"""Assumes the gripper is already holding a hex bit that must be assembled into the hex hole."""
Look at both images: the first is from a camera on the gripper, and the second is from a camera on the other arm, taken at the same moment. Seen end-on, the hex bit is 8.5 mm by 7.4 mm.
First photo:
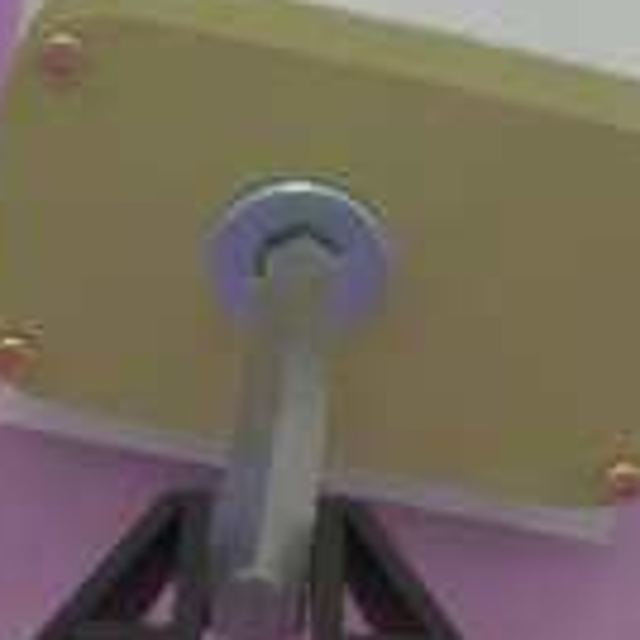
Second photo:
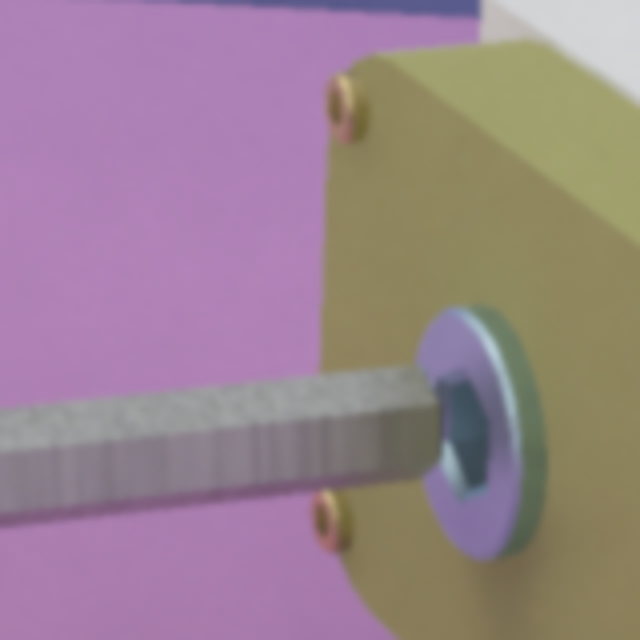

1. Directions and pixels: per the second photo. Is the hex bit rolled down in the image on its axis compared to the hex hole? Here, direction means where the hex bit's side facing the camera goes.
No
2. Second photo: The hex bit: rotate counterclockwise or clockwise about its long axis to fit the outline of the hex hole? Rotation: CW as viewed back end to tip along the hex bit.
Clockwise
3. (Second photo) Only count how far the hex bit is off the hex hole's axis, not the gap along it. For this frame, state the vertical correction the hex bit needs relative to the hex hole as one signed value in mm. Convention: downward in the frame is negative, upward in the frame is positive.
-1.3 mm
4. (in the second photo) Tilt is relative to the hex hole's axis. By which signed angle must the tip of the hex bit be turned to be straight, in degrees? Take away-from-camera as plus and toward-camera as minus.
+2°
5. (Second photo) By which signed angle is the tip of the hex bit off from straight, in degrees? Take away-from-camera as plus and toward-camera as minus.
-2°
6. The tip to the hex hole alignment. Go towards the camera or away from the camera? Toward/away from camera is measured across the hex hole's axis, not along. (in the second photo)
Away
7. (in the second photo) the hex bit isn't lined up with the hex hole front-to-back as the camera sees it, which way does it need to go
back, away from the camera
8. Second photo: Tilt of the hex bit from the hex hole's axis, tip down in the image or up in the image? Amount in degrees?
Down, 1°
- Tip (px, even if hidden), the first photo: (303, 270)
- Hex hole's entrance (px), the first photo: (298, 268)
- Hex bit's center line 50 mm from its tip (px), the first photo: (256, 595)
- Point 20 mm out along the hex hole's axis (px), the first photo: (291, 378)
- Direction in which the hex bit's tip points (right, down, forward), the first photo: [0.07, -0.55, 0.83]
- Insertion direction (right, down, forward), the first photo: [0.03, -0.57, 0.82]
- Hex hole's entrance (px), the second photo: (461, 435)
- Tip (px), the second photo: (427, 421)
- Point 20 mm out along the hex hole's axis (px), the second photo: (204, 470)
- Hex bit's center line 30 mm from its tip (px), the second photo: (25, 466)
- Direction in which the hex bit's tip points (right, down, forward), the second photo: [0.93, -0.12, 0.34]
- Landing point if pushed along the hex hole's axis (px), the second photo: (464, 416)
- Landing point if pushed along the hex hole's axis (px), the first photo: (304, 256)
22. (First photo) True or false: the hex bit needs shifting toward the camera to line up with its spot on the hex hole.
False
